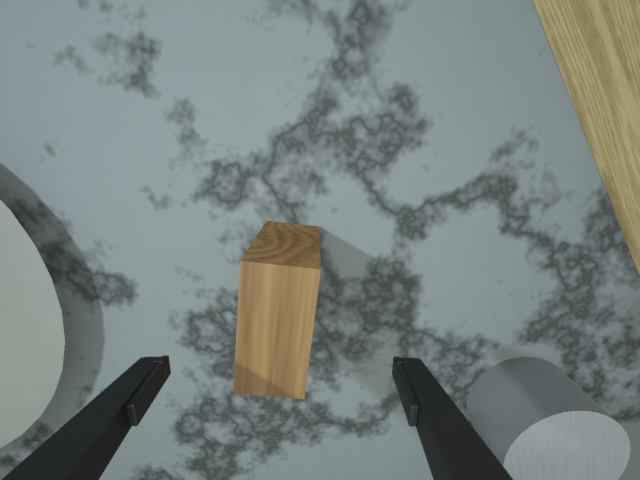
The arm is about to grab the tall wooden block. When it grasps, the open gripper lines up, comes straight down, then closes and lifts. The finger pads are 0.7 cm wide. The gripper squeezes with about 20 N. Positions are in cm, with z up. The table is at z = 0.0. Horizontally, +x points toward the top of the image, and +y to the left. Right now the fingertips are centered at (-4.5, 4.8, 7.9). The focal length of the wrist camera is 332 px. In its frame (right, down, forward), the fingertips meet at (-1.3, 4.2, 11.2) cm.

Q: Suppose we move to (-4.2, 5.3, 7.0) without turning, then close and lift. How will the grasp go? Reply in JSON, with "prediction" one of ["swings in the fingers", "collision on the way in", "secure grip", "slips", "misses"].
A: {"prediction": "misses"}

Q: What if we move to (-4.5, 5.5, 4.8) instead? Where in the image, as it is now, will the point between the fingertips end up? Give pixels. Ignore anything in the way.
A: (272, 319)

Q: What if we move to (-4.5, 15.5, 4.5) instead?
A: (41, 317)
